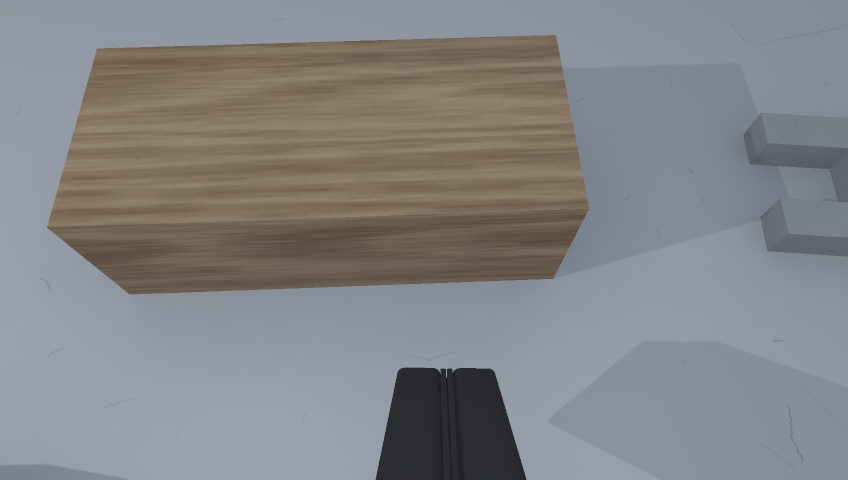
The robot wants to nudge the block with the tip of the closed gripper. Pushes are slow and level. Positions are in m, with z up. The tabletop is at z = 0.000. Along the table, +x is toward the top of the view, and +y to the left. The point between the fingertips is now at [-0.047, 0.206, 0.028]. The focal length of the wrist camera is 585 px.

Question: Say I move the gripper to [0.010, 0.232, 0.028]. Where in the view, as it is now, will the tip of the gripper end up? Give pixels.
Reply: [335, 163]

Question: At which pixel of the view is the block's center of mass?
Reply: [335, 169]

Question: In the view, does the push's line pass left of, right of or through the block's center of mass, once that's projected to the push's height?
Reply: Through it

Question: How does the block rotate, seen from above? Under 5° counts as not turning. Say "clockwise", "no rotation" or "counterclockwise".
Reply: no rotation
